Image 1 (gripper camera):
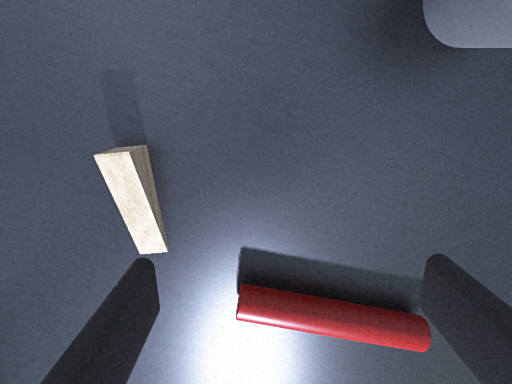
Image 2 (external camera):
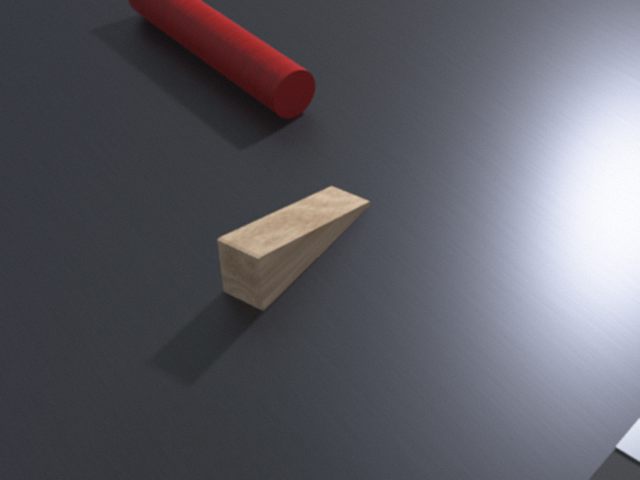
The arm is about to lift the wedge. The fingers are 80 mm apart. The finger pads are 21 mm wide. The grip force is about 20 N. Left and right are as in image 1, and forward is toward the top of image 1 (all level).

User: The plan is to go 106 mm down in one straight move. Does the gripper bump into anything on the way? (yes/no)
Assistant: no
